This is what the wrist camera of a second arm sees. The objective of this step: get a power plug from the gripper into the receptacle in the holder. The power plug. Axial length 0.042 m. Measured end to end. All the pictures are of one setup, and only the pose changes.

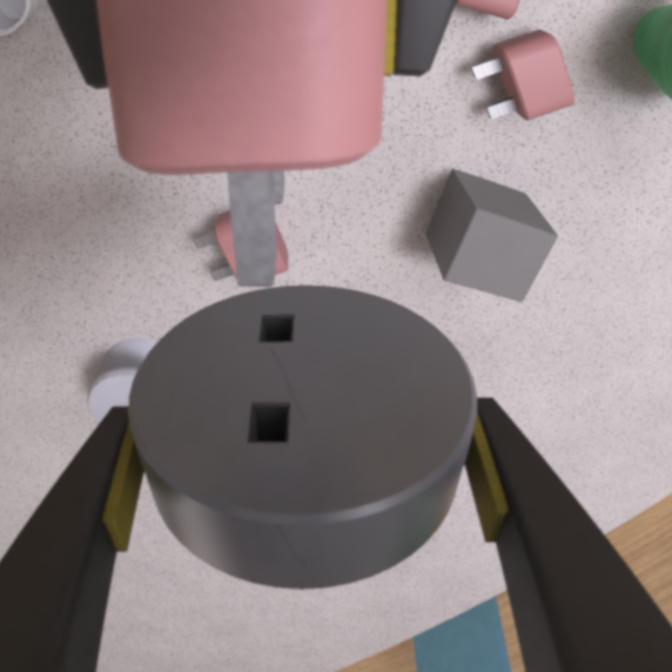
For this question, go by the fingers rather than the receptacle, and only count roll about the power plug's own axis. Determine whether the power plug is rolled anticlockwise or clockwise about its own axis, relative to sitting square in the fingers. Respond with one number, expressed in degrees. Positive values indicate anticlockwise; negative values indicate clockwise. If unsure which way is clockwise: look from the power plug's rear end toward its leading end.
0

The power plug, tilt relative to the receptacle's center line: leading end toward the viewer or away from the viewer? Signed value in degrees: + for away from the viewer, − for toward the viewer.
0

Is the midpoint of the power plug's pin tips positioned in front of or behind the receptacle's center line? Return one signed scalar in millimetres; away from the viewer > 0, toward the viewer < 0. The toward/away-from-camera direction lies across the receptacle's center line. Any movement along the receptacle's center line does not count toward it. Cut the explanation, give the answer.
0.0

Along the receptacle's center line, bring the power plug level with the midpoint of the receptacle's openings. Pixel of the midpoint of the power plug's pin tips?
(273, 370)

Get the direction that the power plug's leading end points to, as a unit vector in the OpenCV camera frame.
[0.01, 0.71, 0.70]

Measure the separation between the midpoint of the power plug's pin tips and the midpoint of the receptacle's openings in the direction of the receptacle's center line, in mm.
23.5

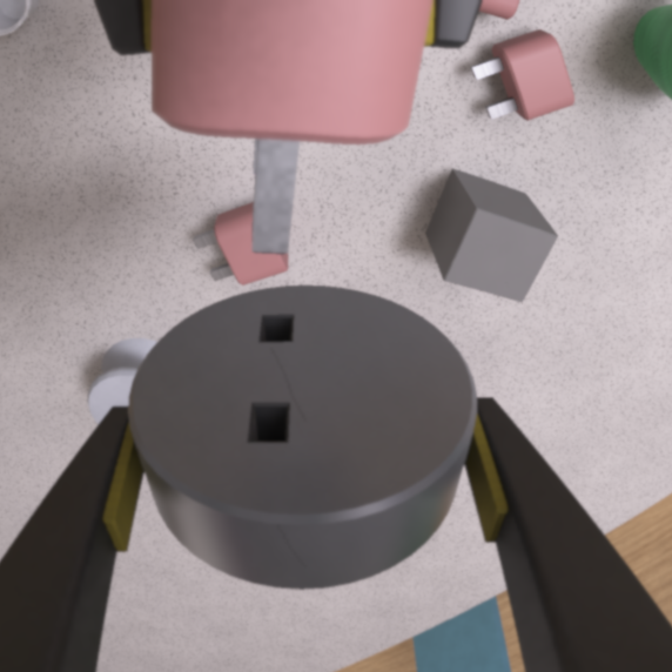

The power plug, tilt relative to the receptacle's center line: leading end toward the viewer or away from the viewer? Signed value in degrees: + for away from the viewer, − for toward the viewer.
+2

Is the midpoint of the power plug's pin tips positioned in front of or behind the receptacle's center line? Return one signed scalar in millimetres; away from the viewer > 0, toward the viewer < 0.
+3.1

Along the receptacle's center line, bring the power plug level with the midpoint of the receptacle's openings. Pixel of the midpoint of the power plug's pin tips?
(276, 357)

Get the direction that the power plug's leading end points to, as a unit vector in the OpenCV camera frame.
[-0.11, 0.69, 0.72]

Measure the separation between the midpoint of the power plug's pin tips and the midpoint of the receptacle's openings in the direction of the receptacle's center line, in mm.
26.3

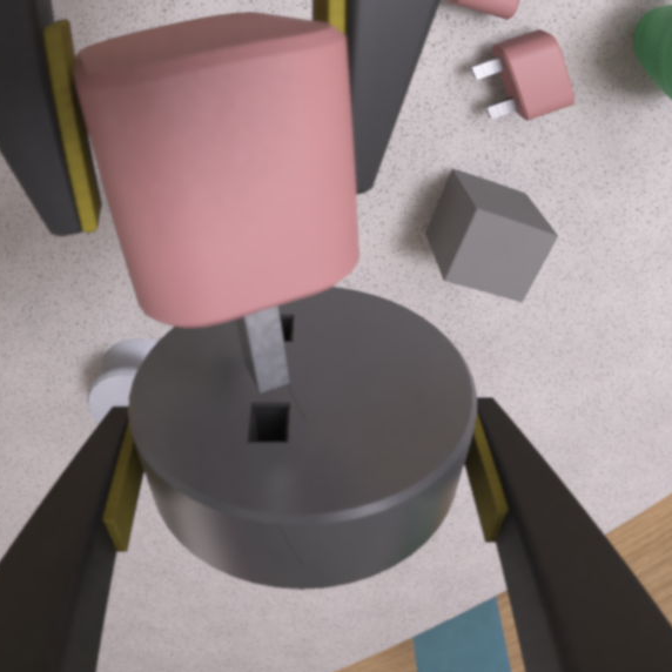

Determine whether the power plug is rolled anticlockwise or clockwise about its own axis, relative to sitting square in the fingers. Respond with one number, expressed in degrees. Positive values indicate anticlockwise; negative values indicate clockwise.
+9

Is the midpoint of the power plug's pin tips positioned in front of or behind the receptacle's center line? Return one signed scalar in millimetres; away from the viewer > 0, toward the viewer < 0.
+0.5

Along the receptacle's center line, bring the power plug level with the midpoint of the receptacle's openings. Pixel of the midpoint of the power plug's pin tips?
(246, 370)

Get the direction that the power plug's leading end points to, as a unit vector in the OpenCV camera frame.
[0.09, 0.71, 0.70]

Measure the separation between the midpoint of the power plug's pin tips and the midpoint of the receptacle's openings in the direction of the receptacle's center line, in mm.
7.2

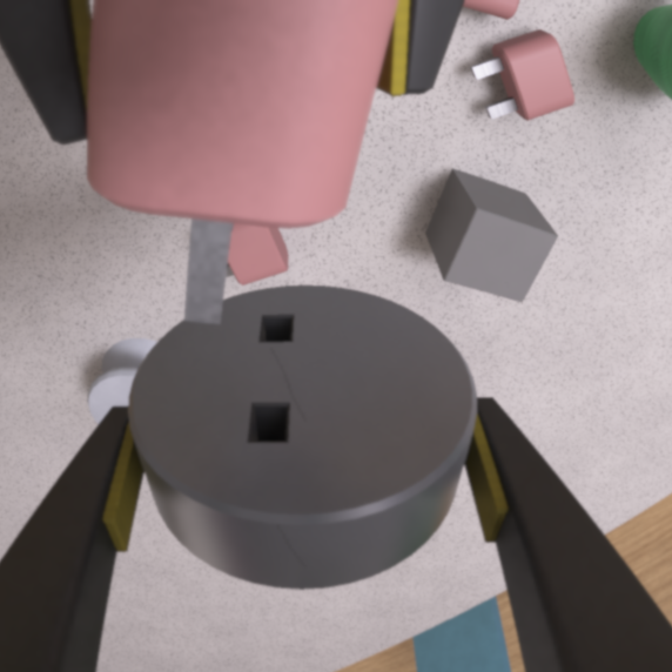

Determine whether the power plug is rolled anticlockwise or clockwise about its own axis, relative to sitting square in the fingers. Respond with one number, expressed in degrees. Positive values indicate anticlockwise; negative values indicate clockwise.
-19

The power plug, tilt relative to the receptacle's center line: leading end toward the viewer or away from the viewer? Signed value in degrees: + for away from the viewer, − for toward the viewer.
+2

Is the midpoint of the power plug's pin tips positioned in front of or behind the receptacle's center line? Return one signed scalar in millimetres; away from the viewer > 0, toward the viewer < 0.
-0.9

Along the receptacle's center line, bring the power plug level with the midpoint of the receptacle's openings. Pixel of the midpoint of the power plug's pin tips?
(227, 379)

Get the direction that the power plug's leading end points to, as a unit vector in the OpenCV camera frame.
[-0.19, 0.69, 0.70]

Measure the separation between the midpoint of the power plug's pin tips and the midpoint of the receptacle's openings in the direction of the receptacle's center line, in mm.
20.4

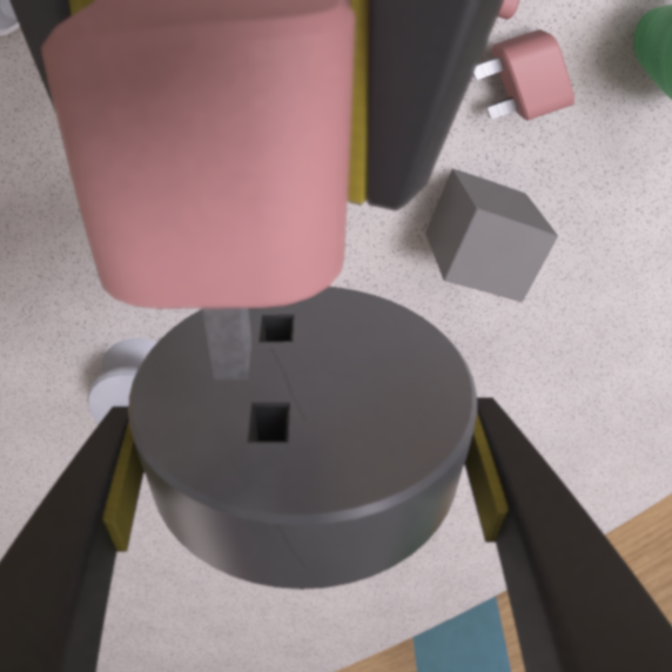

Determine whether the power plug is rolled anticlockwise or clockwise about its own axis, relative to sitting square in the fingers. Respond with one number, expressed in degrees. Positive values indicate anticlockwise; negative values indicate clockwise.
+27

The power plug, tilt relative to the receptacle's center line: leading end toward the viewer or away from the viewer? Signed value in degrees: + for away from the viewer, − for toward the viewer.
+6

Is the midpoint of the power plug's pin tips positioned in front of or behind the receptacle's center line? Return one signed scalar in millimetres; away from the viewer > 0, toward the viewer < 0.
-1.2

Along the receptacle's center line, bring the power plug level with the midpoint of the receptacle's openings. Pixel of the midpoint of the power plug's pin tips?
(249, 377)

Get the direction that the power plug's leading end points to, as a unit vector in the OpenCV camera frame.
[0.00, 0.63, 0.78]

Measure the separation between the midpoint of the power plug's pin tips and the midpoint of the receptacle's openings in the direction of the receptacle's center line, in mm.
13.0

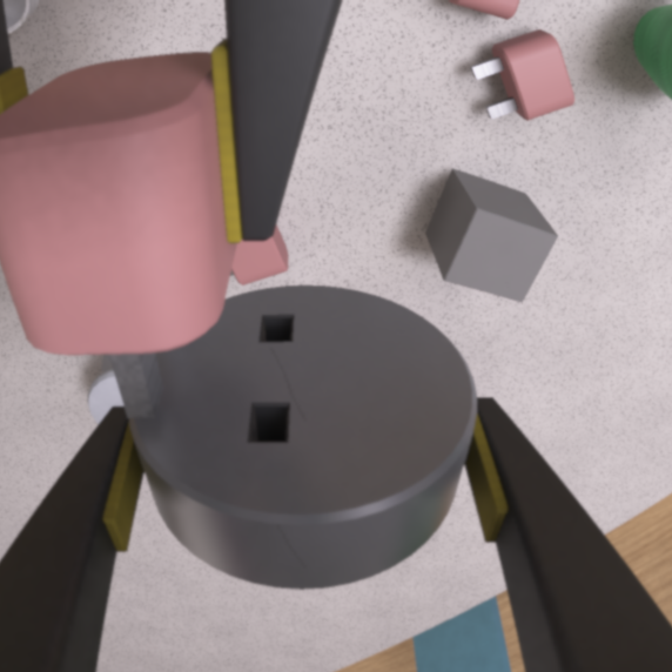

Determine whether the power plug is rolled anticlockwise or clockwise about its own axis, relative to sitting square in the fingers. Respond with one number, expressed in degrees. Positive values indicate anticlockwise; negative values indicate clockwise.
0

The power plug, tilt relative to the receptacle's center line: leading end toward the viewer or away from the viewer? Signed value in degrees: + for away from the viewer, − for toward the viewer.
0

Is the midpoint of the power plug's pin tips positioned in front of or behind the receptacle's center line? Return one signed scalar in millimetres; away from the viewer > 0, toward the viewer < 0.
+5.7

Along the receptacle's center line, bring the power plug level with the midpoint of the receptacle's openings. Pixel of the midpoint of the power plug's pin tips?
(162, 364)

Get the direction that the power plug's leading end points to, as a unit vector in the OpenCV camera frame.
[0.01, 0.71, 0.71]

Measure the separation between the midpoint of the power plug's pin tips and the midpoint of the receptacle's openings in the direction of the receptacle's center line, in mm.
1.7

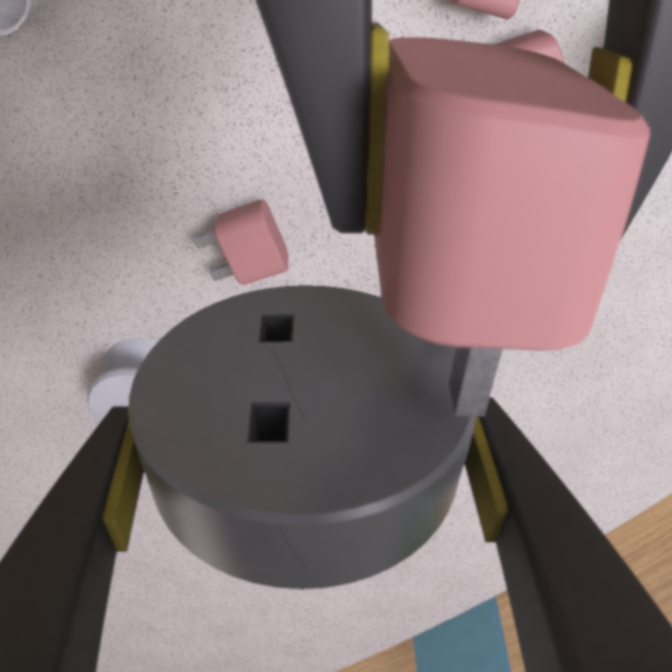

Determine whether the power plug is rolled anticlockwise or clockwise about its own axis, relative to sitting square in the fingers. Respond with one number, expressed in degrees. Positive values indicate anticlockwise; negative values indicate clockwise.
-2

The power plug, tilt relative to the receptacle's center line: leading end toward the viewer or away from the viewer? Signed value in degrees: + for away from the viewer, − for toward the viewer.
+1

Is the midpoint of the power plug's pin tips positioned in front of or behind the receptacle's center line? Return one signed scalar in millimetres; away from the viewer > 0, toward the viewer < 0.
+2.9

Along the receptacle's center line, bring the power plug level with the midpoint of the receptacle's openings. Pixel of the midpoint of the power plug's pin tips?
(450, 370)

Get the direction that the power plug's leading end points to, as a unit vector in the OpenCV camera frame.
[0.00, 0.70, 0.71]

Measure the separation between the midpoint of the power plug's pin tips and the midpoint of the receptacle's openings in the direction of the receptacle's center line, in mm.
3.7

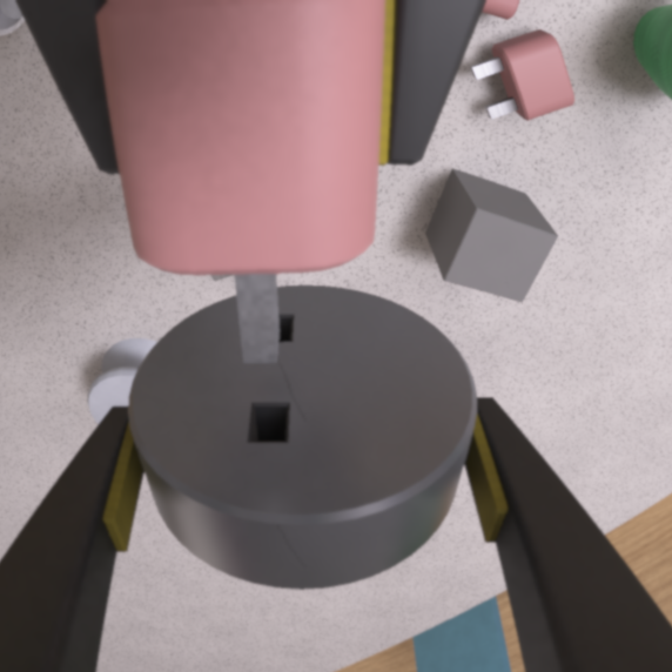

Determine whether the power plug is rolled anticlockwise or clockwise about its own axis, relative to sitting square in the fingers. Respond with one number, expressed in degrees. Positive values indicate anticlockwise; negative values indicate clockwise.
0

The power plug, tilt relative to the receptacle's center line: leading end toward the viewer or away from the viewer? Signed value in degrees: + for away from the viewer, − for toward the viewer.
0

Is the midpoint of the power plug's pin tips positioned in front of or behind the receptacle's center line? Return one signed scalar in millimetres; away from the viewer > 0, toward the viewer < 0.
-0.1

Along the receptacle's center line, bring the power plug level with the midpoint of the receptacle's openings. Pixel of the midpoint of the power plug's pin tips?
(272, 371)

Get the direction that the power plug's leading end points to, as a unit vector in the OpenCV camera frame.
[0.01, 0.71, 0.70]

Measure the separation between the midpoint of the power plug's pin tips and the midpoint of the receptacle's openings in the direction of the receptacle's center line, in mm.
12.8
